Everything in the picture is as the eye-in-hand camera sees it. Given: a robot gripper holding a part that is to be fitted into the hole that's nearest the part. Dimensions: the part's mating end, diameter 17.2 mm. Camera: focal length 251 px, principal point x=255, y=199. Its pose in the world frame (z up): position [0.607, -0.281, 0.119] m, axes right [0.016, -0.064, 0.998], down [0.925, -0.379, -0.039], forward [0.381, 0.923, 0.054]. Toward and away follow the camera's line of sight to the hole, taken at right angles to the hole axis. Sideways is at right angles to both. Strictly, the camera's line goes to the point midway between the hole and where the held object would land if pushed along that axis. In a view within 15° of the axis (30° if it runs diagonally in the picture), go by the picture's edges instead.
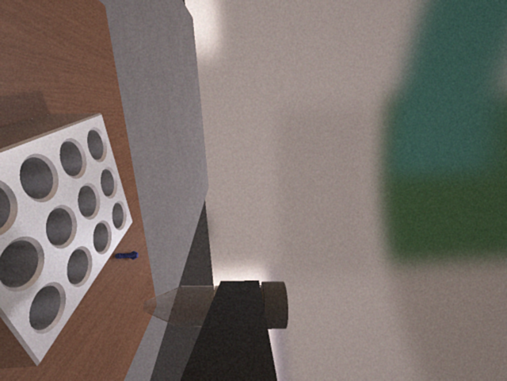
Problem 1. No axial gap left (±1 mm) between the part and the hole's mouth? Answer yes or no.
No
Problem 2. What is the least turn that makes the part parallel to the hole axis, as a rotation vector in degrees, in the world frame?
[0, -3, 0]
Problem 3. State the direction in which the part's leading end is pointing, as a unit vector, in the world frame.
[-0.06, 0.00, -1.00]
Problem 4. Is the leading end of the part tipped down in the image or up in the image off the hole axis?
Up
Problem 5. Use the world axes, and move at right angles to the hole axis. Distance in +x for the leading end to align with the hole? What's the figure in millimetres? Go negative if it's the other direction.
-3
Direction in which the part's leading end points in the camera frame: [-1.00, -0.01, -0.07]
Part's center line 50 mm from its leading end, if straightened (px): x=254, y=299
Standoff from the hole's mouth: 41 mm
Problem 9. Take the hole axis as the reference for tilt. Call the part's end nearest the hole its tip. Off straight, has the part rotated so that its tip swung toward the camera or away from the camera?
Toward the camera
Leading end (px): x=145, y=306
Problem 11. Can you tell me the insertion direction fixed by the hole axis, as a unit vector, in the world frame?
[0.00, 0.00, -1.00]
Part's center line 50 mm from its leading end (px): x=254, y=304
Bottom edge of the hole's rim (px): x=44, y=329
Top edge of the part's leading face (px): x=145, y=301
